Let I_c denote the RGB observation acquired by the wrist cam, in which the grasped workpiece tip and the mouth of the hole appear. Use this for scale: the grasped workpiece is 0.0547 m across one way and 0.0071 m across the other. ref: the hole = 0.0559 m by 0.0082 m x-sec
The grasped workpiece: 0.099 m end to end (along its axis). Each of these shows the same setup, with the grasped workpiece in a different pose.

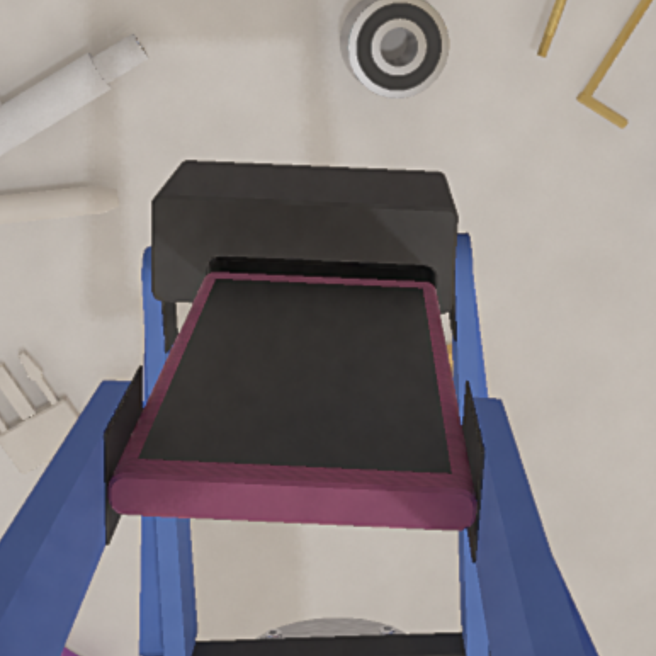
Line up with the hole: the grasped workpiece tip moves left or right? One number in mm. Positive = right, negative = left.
0.0

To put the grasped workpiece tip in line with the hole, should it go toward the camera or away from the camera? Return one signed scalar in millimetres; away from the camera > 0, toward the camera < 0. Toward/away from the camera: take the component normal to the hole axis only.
0.0

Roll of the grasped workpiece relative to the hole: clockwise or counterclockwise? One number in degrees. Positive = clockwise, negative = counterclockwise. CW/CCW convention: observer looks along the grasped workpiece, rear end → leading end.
0

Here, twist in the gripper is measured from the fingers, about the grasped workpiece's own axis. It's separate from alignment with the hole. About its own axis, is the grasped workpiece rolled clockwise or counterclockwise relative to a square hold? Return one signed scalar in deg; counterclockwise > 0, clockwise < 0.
0
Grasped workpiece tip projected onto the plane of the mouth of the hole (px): (321, 277)

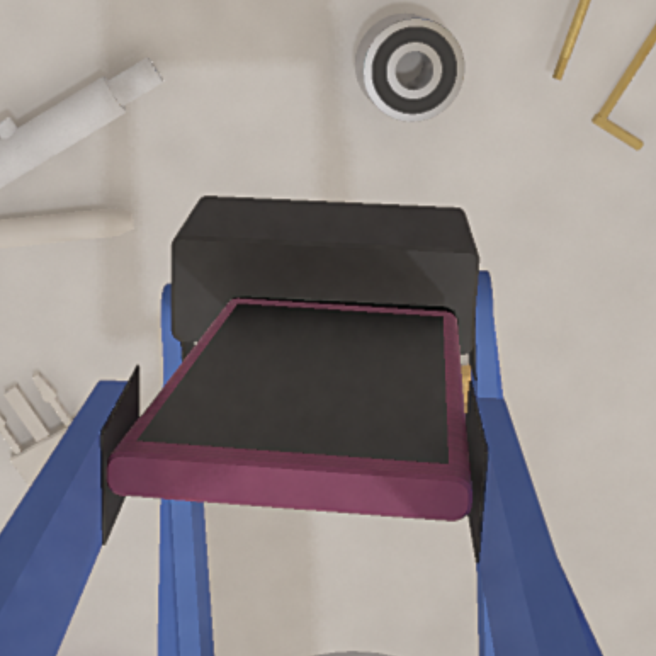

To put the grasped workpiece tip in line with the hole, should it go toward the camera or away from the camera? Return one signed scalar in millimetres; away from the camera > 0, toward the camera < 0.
2.4

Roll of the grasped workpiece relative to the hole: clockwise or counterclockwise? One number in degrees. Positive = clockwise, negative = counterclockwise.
0

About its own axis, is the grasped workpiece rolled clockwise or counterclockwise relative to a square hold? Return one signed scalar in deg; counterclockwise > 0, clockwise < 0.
0
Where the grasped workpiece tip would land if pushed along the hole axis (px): (341, 308)
